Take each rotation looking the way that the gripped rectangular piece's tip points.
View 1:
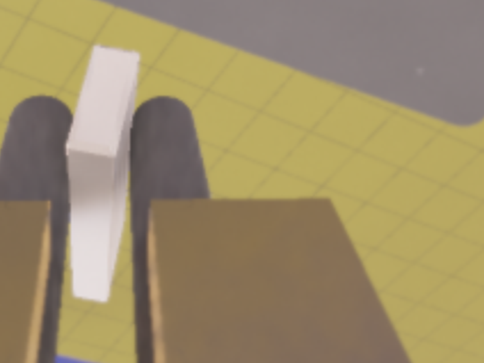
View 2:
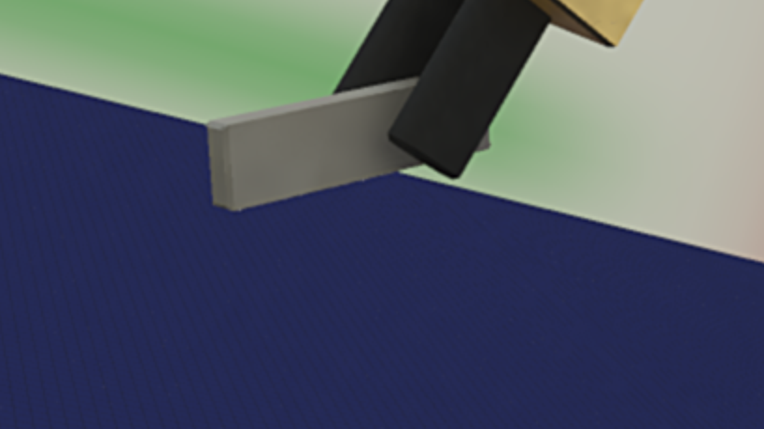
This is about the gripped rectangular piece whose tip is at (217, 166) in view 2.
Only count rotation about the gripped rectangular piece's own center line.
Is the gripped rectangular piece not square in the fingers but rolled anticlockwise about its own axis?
No
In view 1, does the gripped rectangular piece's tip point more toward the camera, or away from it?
Away
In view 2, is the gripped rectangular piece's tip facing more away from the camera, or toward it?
Toward
